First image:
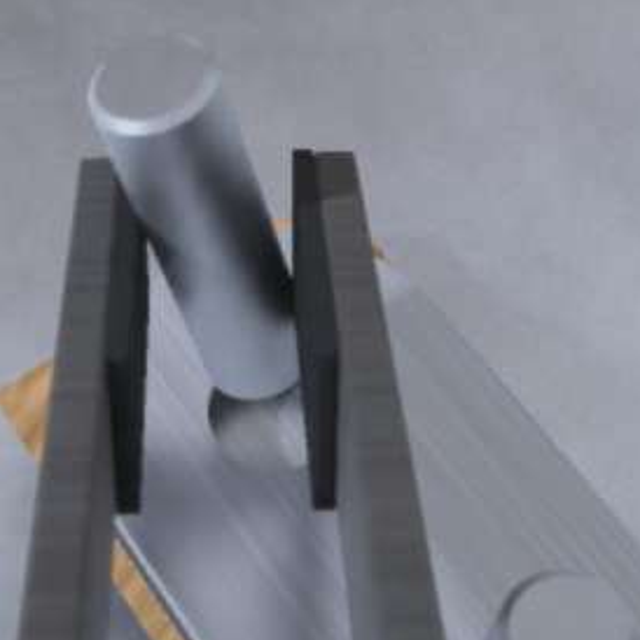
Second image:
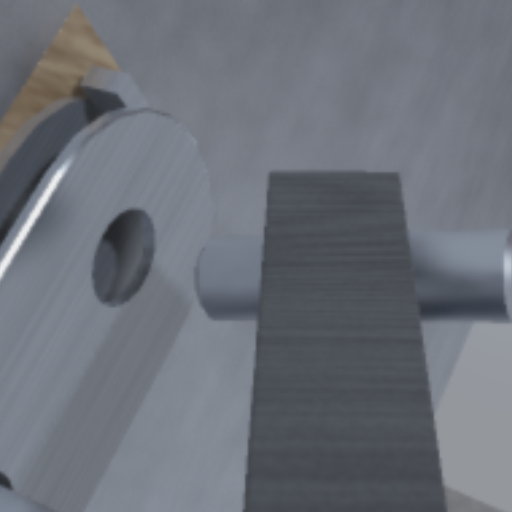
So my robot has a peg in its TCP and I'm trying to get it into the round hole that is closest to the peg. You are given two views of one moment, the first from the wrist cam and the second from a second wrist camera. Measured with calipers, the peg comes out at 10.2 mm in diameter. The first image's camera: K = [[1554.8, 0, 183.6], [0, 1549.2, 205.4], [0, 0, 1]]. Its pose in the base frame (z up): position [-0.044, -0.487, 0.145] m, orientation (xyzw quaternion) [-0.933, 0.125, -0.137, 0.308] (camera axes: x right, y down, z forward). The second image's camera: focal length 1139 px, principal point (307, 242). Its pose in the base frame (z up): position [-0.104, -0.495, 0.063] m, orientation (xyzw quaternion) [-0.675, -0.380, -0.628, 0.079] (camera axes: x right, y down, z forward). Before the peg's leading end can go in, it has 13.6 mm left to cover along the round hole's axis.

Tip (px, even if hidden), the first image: (260, 357)
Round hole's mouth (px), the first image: (272, 409)
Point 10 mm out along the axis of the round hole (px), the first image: (274, 368)
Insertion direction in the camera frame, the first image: [0.03, 0.50, 0.86]
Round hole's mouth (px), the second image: (124, 257)
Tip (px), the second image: (212, 278)
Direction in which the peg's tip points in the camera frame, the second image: [-0.92, 0.02, 0.39]
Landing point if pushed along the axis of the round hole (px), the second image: (122, 249)
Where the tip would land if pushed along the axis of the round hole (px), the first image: (258, 413)
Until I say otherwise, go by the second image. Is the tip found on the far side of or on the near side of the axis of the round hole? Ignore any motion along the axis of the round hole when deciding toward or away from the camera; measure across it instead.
Near side
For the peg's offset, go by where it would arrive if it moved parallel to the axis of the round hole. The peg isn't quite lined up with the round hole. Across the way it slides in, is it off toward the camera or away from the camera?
toward
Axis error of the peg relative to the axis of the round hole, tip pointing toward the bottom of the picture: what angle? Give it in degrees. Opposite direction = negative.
16
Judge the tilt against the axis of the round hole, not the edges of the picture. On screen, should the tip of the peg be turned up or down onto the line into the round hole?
up
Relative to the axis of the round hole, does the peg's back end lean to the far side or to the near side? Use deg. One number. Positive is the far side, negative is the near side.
0
